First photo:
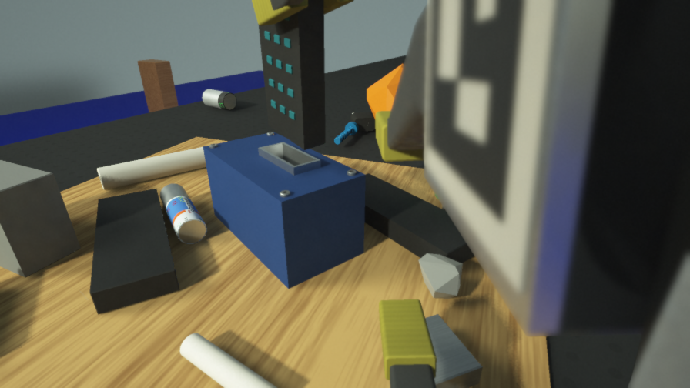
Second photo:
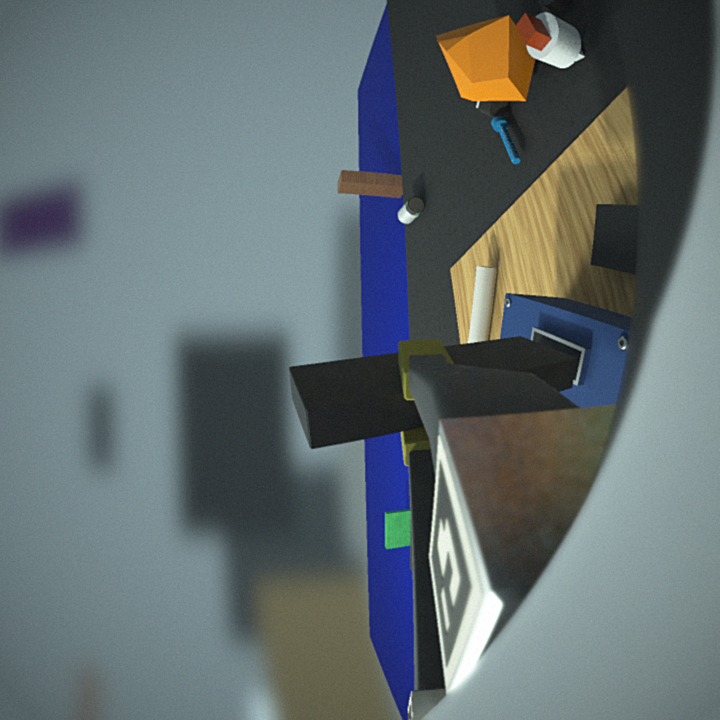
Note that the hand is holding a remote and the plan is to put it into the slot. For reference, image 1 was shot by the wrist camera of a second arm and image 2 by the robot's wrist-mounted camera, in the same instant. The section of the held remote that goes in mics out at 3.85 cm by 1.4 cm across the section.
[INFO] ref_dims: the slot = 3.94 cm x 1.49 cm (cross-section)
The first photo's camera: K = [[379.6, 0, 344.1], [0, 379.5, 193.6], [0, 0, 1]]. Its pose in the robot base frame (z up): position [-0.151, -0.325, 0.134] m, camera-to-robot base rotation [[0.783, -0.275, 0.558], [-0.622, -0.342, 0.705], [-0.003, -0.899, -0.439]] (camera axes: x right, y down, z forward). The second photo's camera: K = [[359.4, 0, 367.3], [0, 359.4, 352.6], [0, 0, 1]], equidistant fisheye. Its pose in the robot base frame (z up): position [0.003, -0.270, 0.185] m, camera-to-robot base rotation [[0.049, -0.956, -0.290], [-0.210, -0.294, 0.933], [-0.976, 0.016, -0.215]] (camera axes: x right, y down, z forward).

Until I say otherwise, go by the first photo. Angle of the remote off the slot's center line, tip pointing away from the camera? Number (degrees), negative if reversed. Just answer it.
8
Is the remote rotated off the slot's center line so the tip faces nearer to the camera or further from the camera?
Further
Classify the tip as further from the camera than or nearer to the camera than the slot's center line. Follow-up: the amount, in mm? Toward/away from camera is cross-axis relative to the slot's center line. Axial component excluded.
9 mm nearer
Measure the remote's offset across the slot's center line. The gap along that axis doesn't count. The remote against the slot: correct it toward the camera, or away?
away
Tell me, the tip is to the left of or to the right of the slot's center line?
Right
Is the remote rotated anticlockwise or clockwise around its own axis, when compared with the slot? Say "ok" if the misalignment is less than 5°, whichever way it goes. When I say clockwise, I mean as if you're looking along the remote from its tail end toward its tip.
ok
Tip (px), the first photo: (296, 134)
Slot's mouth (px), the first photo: (287, 153)
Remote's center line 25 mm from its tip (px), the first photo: (293, 92)
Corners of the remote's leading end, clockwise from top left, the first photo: (270, 126), (288, 121), (324, 143), (304, 150)
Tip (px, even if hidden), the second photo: (545, 360)
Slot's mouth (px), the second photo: (553, 354)
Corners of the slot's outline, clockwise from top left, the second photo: (534, 330), (582, 351), (575, 381), (529, 356)
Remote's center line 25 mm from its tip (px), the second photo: (507, 367)
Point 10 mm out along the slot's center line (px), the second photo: (539, 354)
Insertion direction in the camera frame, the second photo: [0.98, -0.02, 0.22]
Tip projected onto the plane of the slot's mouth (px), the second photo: (566, 359)
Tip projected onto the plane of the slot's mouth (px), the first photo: (297, 158)
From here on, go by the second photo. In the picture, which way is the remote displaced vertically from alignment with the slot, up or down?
Down
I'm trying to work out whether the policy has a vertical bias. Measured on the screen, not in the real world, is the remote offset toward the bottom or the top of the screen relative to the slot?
Bottom
